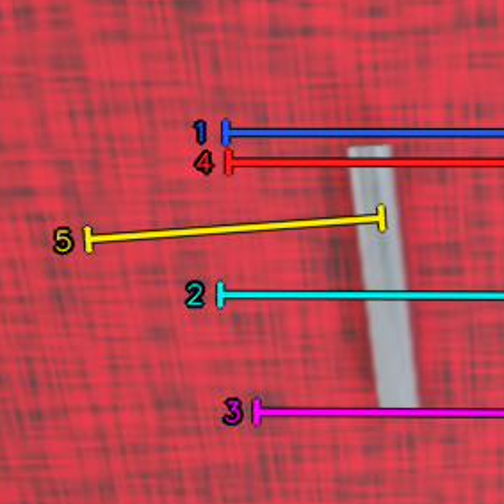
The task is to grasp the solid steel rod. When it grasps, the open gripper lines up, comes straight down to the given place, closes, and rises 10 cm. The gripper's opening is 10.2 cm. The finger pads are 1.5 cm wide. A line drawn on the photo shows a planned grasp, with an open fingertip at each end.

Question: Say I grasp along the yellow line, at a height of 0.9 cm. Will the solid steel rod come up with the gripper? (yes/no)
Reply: no
